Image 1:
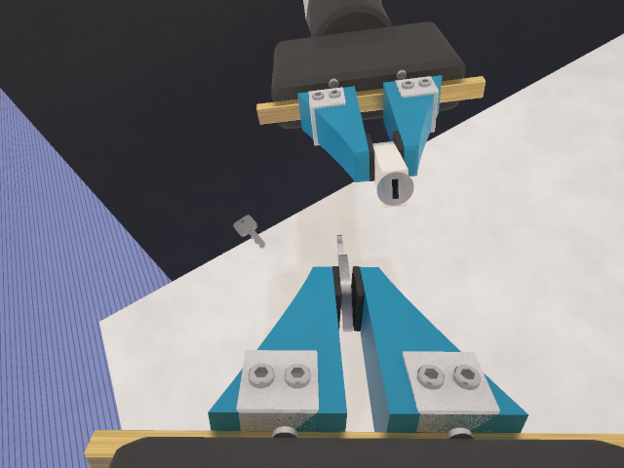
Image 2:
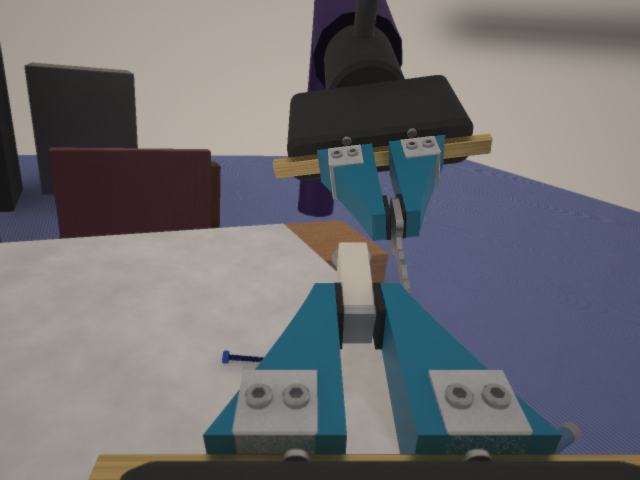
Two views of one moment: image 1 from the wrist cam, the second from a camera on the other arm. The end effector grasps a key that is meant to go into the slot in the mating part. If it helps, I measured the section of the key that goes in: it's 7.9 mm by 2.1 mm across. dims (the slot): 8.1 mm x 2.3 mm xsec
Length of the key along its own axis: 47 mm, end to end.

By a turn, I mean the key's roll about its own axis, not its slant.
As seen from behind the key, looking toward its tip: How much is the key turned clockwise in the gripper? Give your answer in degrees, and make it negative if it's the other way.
-6

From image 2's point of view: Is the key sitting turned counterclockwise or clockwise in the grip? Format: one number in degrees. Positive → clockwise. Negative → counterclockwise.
+6
